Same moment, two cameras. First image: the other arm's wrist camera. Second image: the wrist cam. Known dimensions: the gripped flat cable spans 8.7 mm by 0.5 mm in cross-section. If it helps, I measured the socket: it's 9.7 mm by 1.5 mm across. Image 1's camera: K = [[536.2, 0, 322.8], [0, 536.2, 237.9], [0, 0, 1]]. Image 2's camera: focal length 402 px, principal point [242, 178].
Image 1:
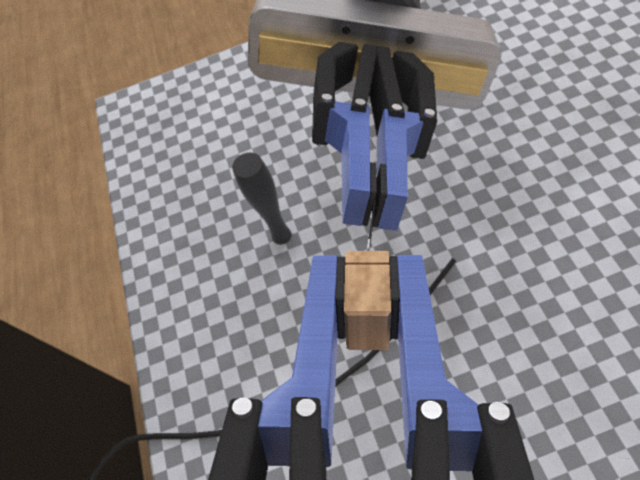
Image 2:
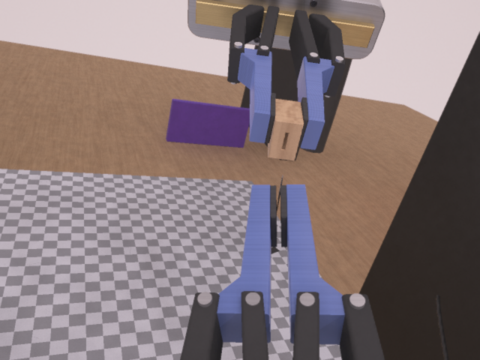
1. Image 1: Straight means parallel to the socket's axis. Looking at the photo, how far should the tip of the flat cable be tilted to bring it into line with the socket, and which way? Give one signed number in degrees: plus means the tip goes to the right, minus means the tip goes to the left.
7.8°

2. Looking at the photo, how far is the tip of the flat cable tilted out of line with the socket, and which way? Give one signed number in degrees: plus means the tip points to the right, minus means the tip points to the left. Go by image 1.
-7.8°

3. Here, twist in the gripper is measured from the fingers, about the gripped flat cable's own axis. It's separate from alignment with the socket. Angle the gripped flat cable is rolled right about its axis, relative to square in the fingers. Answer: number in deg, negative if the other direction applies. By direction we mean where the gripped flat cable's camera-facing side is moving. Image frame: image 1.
-10.9

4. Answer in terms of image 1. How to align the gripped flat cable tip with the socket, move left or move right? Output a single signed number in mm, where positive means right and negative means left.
-0.3

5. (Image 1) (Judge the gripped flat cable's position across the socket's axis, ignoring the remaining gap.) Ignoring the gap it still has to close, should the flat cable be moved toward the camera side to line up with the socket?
Yes

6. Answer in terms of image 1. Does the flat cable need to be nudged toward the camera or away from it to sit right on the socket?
Toward it

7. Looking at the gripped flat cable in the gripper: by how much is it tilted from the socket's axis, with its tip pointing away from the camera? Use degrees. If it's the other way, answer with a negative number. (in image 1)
16.5

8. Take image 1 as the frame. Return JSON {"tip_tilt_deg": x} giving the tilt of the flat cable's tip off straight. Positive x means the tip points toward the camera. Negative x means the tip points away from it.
{"tip_tilt_deg": -16.5}

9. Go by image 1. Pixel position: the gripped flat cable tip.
[367, 253]

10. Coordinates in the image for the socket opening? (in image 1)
[367, 271]

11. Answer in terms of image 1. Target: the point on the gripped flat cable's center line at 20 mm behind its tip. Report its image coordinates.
[374, 206]

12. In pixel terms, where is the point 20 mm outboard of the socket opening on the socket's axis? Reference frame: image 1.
[366, 226]

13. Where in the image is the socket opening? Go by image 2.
[285, 141]

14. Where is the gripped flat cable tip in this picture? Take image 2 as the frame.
[281, 183]

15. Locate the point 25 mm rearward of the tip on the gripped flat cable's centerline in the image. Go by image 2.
[278, 204]

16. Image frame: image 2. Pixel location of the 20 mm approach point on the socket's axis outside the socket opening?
[287, 165]

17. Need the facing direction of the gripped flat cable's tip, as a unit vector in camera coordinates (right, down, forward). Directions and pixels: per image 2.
[0.14, -0.34, 0.93]

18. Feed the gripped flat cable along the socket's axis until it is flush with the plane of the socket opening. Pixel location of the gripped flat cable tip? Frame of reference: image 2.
[280, 161]

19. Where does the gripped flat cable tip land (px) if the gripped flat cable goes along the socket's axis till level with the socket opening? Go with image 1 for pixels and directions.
[368, 292]
